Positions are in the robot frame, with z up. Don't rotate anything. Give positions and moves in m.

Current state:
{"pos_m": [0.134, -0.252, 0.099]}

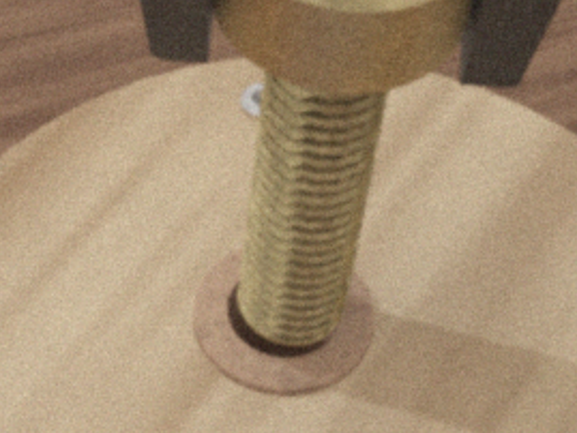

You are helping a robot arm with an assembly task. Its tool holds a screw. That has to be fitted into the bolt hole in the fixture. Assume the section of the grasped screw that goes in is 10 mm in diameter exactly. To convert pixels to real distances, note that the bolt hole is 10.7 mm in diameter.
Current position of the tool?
[0.134, -0.252, 0.099]
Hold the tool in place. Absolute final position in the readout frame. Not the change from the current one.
[0.134, -0.252, 0.099]
